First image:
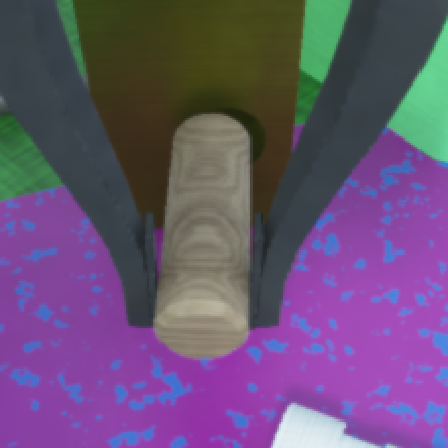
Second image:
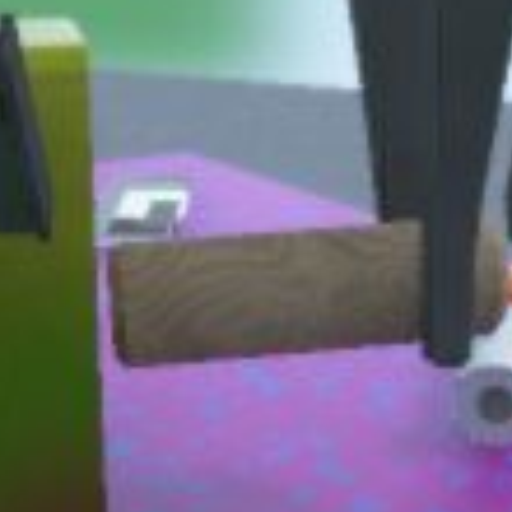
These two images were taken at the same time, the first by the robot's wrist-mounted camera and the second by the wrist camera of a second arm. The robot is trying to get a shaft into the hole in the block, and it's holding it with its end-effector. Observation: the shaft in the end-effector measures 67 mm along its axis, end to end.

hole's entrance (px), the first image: (224, 141)
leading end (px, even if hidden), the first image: (212, 141)
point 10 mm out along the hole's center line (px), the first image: (225, 165)
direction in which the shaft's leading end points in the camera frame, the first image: [0.04, -0.80, 0.60]
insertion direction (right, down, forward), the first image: [0.00, -0.82, 0.58]
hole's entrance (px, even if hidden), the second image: (86, 322)
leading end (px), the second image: (110, 307)
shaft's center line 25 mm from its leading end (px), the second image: (257, 294)
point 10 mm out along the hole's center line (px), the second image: (144, 318)
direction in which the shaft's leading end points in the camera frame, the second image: [-0.99, 0.08, -0.14]
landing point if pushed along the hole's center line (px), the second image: (86, 308)
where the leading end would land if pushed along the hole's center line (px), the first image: (212, 131)

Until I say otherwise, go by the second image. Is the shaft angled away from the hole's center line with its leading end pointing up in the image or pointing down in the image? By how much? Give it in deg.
1 deg down

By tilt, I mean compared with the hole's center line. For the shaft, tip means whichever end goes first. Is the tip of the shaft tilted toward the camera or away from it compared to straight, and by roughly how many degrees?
Away from the camera, 3°

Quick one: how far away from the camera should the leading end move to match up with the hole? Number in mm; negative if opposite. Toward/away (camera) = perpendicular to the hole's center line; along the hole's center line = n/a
4.3

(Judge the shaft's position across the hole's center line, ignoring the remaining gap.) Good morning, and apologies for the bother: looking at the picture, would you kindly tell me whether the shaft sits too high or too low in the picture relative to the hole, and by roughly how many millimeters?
Too high, by 2.3 mm

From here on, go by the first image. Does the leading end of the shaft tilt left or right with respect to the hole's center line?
right
